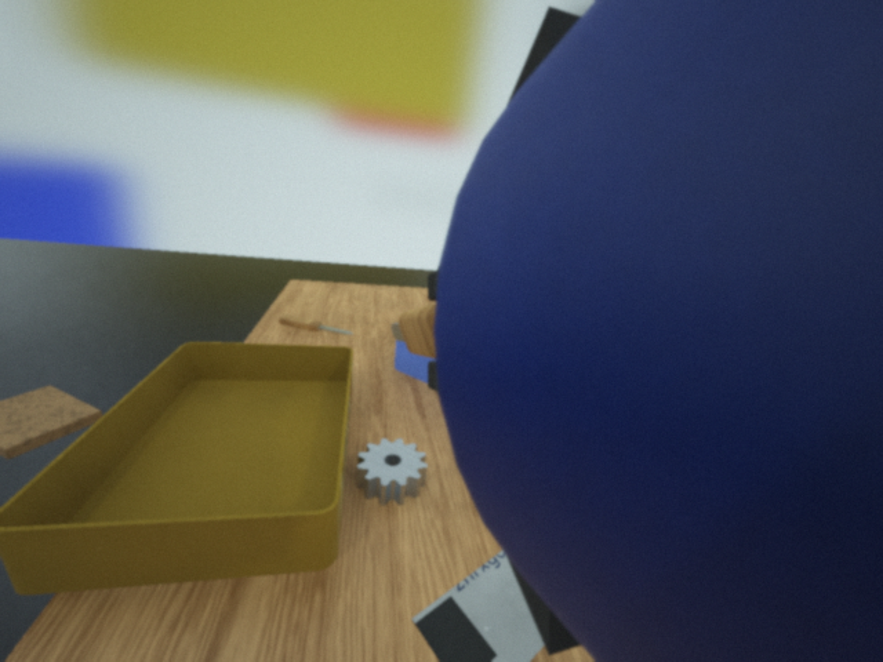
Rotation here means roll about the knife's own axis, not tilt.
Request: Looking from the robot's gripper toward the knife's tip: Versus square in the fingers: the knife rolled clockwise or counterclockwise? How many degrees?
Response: counterclockwise, 20°
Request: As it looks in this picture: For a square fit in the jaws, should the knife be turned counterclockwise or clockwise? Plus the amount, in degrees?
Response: clockwise, 20°
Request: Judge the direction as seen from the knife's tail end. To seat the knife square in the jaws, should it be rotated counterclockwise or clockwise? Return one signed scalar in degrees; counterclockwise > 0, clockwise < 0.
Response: -20
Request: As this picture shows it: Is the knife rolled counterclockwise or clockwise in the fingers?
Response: counterclockwise
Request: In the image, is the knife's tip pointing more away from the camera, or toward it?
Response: away
